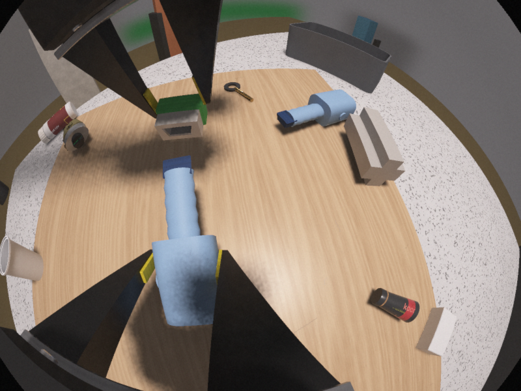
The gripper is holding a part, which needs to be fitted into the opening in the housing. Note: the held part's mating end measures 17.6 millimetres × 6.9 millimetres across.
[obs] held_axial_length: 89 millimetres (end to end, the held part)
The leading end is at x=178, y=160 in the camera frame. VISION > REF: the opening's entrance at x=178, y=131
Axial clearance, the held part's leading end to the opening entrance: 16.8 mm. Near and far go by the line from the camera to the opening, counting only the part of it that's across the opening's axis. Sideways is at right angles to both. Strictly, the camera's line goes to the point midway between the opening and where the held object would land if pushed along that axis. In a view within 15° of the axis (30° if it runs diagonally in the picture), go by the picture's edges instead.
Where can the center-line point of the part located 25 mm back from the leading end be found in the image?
x=180, y=200

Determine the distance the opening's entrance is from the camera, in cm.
12.2 cm

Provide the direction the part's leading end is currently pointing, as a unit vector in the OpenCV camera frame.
[-0.19, -0.95, 0.24]

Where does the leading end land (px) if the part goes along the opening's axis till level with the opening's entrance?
x=181, y=137

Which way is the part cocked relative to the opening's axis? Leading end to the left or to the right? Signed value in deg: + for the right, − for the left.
-7.7

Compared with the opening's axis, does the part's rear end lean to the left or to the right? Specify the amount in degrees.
7.7° right

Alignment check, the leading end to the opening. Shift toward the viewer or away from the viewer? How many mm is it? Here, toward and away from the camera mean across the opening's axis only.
6.0 mm toward

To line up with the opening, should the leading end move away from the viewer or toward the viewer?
Toward

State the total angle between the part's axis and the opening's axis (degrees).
7.7
